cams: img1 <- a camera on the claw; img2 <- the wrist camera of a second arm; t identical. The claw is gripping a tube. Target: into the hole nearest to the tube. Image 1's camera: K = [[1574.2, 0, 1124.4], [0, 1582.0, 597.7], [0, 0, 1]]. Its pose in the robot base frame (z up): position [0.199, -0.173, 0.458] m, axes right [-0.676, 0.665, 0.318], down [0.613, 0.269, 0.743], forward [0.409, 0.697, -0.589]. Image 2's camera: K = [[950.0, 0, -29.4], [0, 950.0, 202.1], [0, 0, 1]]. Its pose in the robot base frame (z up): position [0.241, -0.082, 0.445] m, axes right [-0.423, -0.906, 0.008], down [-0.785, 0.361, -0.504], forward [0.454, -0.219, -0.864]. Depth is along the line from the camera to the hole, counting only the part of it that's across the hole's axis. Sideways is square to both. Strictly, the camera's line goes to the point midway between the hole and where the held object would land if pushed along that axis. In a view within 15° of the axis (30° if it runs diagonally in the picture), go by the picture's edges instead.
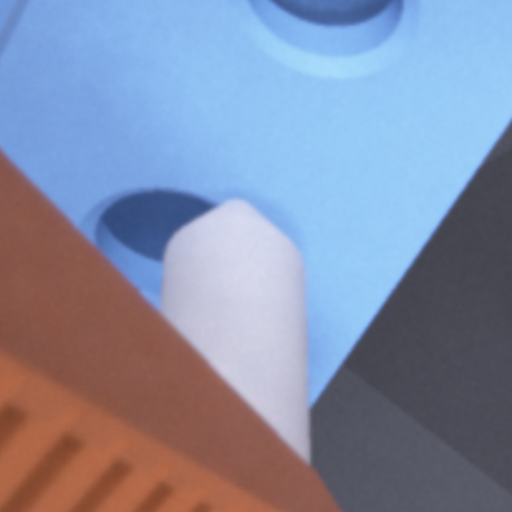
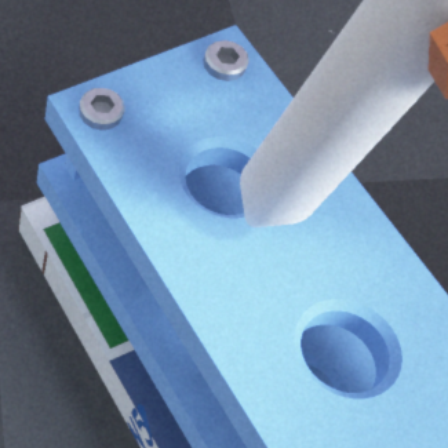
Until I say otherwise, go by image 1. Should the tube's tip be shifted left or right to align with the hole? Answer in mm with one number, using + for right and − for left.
-4.5
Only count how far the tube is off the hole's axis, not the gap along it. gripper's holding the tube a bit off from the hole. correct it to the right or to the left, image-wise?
to the left
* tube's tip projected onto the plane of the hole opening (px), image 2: (248, 228)
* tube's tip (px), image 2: (254, 219)
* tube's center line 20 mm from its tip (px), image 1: (233, 357)
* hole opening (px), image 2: (227, 176)
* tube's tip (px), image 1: (238, 212)
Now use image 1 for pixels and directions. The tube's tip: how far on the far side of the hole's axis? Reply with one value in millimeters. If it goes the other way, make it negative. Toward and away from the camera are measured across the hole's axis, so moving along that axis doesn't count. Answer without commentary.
-6.9
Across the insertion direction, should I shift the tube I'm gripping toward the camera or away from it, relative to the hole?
I should shift it away from the camera.
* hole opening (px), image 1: (171, 254)
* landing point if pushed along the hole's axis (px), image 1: (238, 193)
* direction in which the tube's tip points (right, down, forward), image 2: [-0.08, 0.44, 0.89]
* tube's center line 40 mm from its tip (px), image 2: (409, 28)
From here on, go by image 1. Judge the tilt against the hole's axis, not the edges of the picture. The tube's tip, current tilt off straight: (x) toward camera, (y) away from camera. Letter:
y
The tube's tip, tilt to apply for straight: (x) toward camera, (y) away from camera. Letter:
x
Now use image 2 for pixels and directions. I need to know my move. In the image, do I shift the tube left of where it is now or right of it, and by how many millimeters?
Left of it, 5.5 mm
